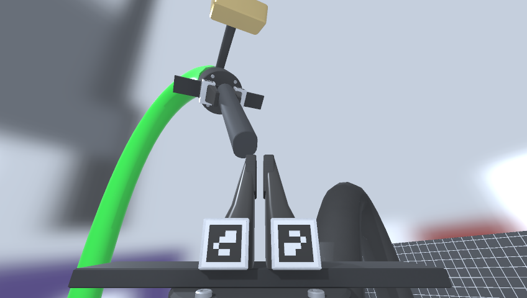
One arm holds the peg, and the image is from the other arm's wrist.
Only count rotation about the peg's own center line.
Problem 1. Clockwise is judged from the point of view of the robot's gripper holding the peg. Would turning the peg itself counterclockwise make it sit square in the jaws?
Yes
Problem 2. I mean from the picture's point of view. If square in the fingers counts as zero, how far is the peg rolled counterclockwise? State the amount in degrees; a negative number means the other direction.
15
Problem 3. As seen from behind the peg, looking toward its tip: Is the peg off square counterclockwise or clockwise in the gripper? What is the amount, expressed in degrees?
Clockwise, 15 deg
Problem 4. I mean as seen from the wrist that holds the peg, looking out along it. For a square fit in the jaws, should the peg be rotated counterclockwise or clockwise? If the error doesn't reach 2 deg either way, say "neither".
Counterclockwise
